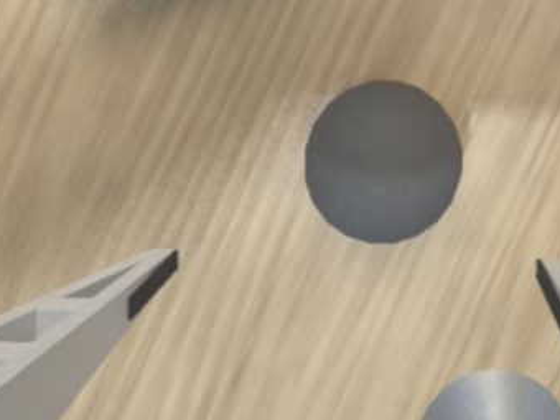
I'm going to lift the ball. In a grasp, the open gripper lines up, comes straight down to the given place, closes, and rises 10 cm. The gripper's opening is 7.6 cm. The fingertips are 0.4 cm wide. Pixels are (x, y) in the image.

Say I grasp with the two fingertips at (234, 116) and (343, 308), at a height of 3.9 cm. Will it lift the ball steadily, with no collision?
No
